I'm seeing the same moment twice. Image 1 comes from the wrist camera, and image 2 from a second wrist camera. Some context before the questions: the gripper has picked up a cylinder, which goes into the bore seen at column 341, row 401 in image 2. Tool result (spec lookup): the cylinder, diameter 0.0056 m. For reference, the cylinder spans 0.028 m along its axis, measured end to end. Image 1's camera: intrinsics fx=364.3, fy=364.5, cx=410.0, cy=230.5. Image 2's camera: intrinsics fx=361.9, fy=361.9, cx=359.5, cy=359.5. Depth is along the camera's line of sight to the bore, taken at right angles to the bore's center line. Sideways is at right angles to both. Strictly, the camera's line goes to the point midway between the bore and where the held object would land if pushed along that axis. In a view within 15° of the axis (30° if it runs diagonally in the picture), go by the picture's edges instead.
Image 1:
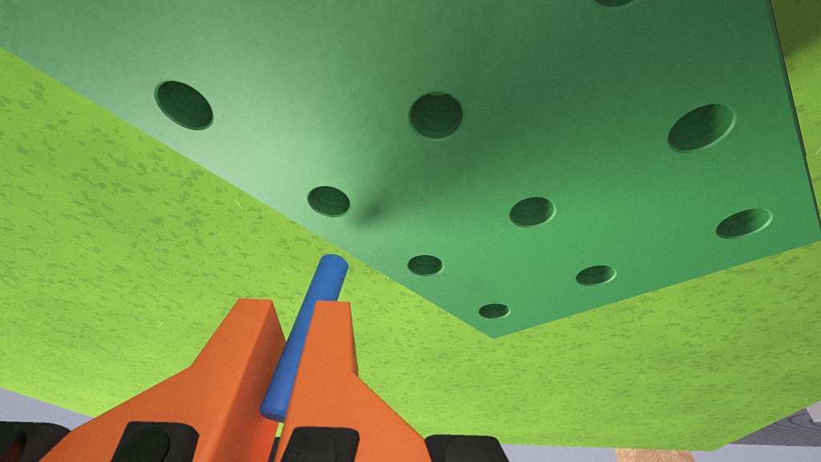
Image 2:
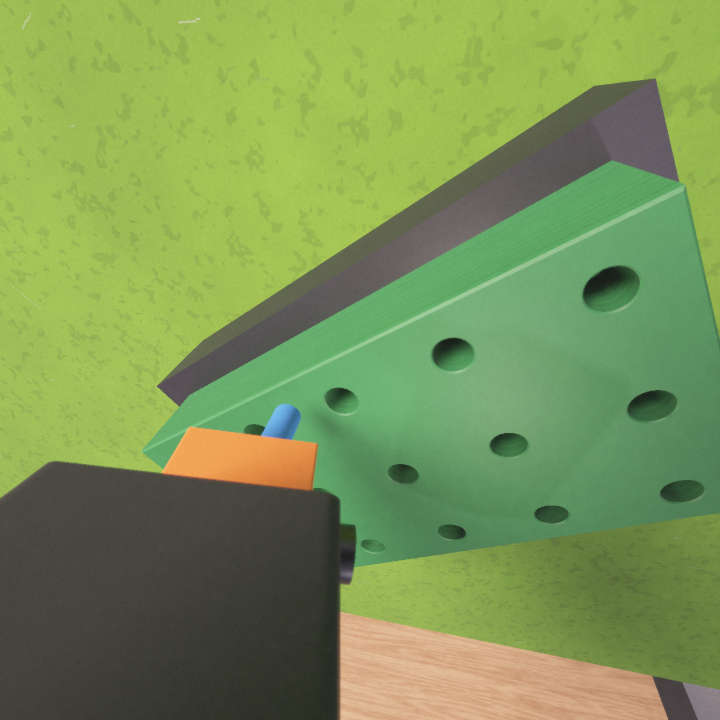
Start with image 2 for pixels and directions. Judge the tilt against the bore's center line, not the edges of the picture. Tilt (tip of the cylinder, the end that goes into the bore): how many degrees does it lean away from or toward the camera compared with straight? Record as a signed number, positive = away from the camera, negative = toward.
6°

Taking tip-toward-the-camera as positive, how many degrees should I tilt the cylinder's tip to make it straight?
6 degrees

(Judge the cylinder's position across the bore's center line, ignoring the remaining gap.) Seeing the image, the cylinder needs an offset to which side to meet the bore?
The right

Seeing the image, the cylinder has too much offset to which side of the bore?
The left

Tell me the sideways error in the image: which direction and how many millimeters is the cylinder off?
Left, 9.3 mm
